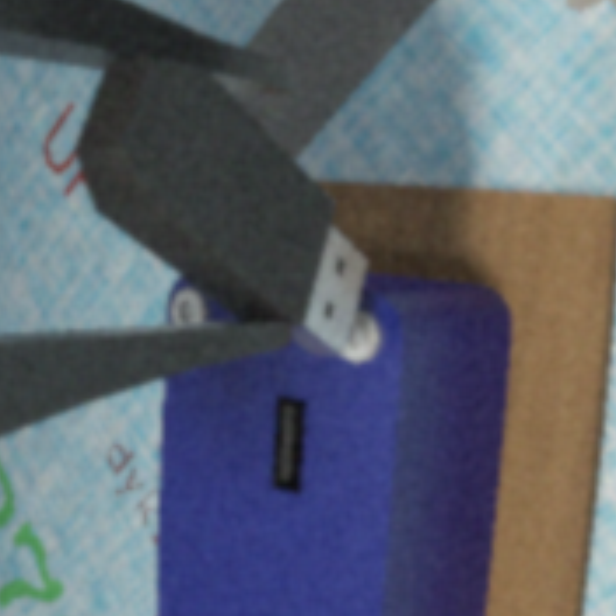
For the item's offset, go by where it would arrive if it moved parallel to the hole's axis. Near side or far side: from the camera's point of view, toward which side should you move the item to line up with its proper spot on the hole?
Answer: Far side

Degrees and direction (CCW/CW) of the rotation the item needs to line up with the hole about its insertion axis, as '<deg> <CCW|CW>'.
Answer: 5 CW

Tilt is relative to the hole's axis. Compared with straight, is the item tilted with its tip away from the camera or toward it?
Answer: It's tilted with its tip away from the camera.

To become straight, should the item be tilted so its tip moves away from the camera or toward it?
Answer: It should be tilted so its tip moves toward the camera.

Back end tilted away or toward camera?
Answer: toward

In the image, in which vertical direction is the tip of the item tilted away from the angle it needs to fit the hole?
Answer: Down

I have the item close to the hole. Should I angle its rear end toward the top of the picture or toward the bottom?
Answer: Bottom

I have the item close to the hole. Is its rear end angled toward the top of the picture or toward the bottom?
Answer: Top

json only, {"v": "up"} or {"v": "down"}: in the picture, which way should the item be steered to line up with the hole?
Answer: {"v": "down"}

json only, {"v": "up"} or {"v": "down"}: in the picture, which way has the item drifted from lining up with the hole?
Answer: {"v": "up"}

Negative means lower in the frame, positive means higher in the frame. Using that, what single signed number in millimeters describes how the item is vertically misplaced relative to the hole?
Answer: +15.6 mm
